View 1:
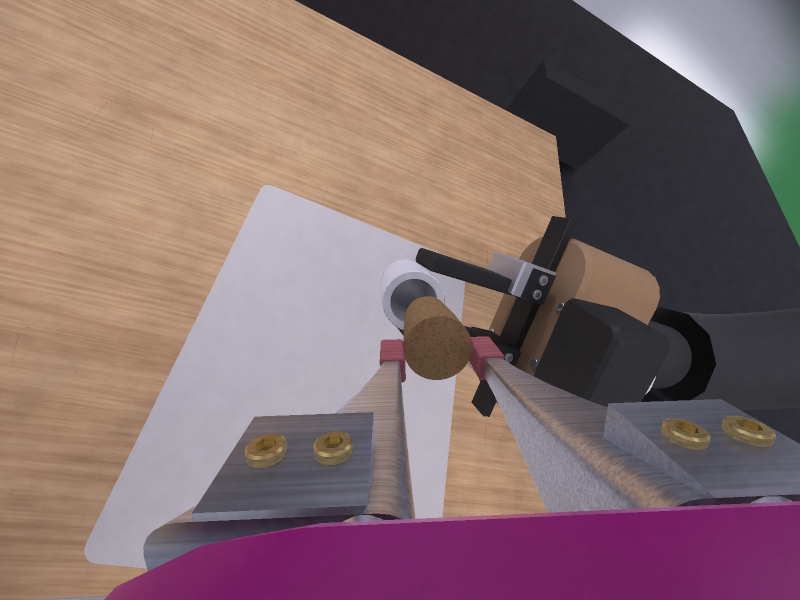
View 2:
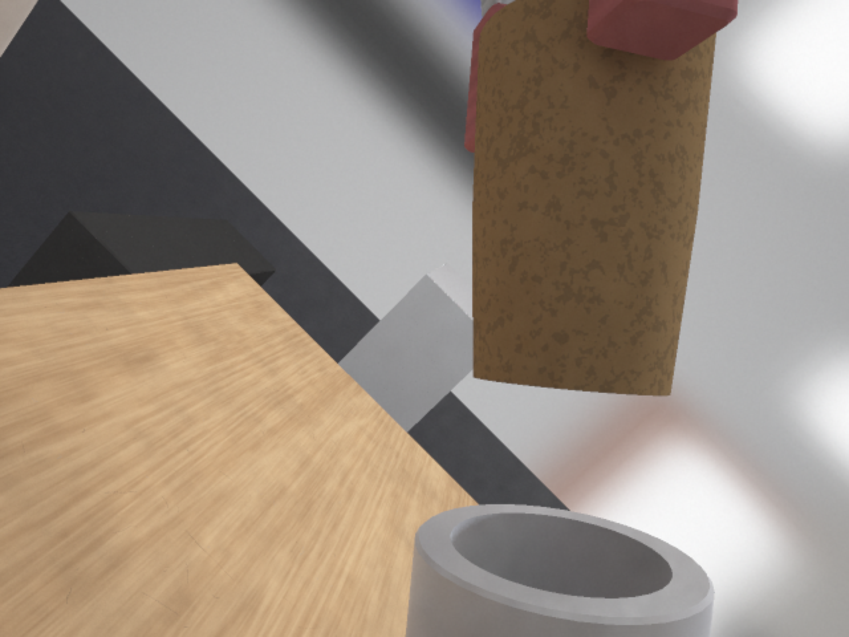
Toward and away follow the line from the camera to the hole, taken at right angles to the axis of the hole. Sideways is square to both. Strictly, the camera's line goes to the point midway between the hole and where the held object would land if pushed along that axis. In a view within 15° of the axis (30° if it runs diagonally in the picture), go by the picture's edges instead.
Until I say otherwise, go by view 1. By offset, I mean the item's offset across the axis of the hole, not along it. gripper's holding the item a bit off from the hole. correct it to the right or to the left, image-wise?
to the left

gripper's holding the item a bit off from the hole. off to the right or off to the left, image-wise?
to the right

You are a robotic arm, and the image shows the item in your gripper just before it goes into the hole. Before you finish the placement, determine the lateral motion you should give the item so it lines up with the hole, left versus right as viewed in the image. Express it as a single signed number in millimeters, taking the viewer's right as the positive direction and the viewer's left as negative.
-1.9 mm

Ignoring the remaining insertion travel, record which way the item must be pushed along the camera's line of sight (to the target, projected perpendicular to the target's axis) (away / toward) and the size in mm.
Toward, 3.3 mm

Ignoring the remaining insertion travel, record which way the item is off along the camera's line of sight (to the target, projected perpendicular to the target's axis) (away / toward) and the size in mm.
Away, 3.3 mm

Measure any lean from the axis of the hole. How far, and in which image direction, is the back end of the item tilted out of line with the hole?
2.6° to the left

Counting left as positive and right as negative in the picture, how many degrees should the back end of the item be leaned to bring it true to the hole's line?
-2.6°

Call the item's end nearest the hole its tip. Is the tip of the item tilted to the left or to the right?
The tip is tilted to the right.
